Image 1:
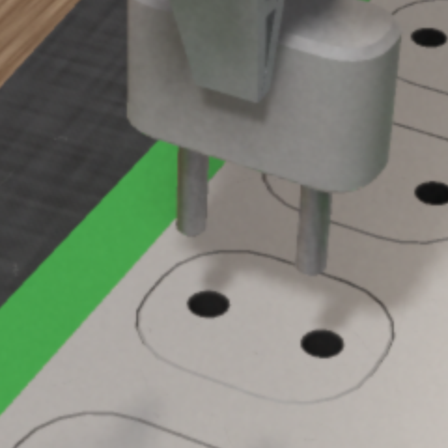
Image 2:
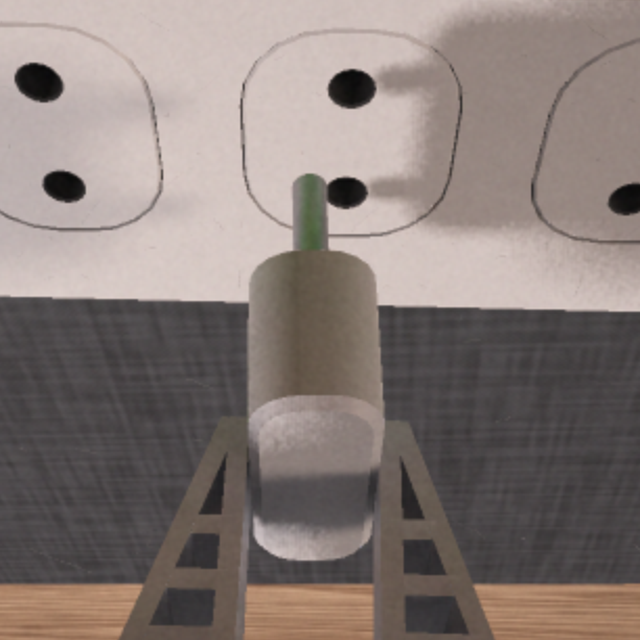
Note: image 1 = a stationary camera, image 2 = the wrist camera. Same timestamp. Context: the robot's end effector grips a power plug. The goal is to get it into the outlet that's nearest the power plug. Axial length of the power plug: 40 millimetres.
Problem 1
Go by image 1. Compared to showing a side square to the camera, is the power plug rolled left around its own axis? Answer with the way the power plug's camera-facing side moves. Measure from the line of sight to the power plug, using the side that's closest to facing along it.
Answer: yes
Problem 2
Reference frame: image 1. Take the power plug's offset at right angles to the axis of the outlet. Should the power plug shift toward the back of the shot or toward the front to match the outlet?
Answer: Toward the back
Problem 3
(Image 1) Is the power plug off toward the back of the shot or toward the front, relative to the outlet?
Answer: Toward the front
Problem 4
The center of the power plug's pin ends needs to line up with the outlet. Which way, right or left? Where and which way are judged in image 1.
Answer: right
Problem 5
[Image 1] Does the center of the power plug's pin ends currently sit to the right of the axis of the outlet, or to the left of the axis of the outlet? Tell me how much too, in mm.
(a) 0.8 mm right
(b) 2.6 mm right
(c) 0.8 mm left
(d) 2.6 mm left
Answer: d
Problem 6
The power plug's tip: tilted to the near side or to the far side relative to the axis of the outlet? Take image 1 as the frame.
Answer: near side
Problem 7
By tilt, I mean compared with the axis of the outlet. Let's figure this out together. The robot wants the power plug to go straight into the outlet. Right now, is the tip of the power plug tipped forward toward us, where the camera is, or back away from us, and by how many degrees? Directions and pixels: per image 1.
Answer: Forward toward us, 2 degrees.
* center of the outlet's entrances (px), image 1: (264, 323)
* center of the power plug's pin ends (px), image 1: (250, 248)
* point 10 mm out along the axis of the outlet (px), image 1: (267, 271)
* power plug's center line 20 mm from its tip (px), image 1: (256, 129)
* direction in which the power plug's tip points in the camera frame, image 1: [-0.03, 0.77, 0.63]
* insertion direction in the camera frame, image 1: [-0.01, 0.75, 0.66]
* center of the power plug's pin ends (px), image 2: (308, 236)
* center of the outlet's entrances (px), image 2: (348, 143)
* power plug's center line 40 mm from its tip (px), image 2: (314, 493)
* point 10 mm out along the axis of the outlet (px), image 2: (348, 196)
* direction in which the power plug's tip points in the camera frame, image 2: [-0.01, -0.88, 0.47]
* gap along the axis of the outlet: 17.7 mm
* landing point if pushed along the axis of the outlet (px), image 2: (311, 141)
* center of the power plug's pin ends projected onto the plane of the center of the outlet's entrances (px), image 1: (246, 343)
